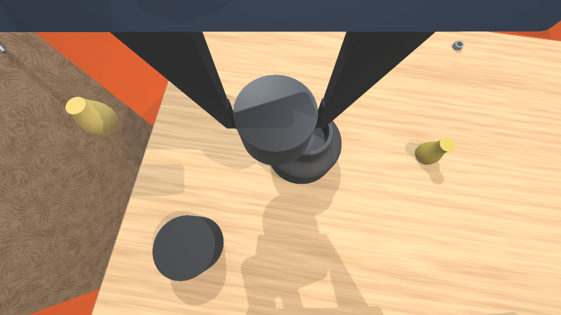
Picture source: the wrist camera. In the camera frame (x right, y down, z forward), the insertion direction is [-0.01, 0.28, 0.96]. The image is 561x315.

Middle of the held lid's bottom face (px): [275, 132]
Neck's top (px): [307, 130]
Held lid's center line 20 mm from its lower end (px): [275, 119]
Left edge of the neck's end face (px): [282, 125]
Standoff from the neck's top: 19.1 mm
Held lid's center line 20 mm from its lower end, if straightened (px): [275, 119]
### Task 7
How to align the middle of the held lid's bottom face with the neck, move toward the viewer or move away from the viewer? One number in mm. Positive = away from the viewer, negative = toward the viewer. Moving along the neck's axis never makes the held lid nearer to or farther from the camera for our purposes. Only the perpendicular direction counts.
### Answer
13.8
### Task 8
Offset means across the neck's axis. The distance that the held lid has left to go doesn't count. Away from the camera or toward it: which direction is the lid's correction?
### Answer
Away from the camera.
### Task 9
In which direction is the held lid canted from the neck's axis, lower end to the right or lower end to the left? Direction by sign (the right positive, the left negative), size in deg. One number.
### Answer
0
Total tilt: 0°
